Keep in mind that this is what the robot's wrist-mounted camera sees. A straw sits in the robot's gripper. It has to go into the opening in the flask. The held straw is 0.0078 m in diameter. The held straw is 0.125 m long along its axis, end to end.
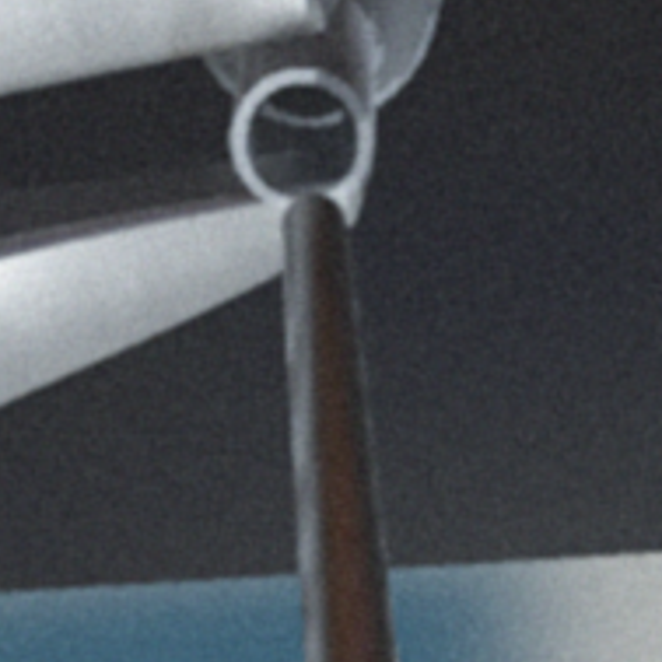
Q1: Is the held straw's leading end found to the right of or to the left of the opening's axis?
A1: Right

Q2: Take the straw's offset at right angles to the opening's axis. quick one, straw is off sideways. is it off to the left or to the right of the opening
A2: to the right

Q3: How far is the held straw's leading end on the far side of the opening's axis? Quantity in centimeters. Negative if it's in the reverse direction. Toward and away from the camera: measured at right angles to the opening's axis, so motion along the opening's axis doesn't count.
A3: +0.02

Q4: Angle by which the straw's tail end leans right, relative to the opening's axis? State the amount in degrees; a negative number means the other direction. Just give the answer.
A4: +3.3

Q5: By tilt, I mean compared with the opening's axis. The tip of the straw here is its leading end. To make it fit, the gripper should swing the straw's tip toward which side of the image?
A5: Right
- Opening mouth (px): [301, 142]
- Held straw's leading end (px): [314, 226]
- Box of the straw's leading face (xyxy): [281, 193, 347, 258]
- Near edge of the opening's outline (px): [305, 82]
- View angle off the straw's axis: 24.2°
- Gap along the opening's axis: 2.29 cm
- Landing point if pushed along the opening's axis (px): [317, 145]
